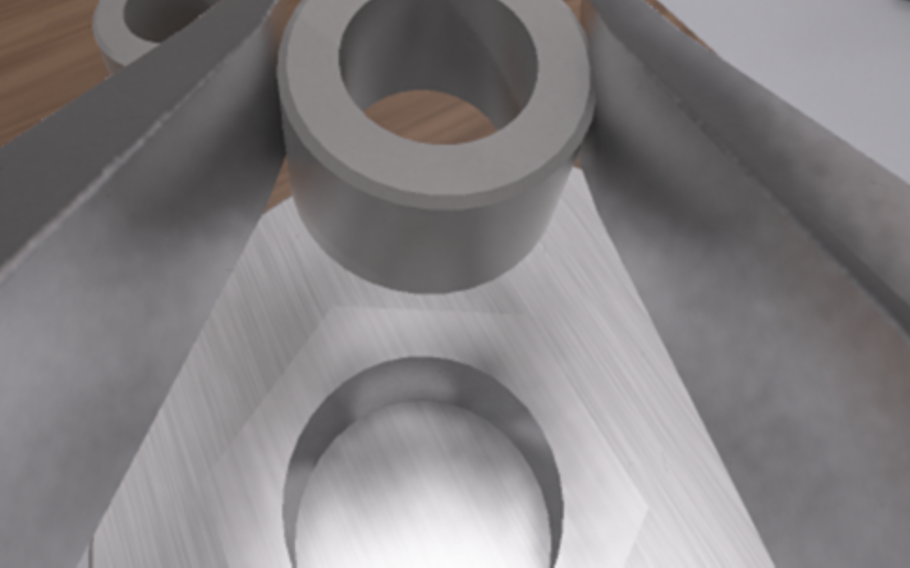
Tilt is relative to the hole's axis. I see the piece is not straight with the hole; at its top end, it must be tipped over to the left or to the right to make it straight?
It must be tipped to the left.
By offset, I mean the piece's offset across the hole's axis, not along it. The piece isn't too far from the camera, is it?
Yes, it is.
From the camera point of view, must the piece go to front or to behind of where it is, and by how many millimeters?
To front, 30 mm
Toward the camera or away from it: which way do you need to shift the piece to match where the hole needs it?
Toward
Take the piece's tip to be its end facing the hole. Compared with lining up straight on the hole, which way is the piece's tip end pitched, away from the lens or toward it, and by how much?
Away from the lens, 6°
